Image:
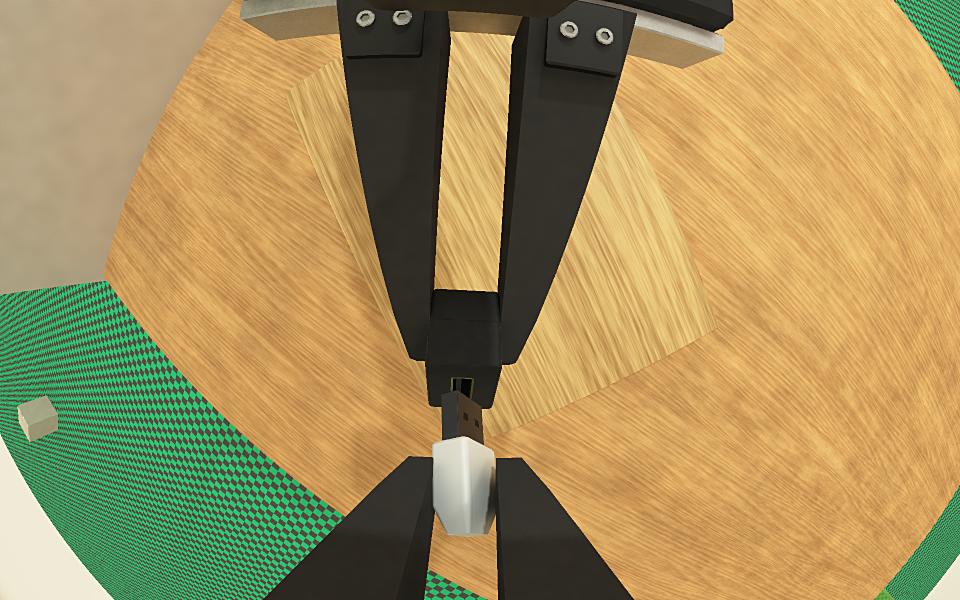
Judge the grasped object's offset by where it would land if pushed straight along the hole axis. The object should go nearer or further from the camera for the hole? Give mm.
Further, 7.6 mm.
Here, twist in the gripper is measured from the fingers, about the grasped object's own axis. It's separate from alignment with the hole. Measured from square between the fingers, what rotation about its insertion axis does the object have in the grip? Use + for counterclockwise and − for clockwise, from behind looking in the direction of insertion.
28°
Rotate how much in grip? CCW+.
-28°
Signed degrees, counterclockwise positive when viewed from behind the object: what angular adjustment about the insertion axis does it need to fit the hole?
-33
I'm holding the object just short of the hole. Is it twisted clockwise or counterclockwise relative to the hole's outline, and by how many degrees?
Counterclockwise, 33 degrees.
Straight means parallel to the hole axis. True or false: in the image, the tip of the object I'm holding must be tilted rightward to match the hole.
True
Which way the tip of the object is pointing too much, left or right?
It points too much to the left.
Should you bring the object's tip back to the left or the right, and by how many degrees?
The right, 4°
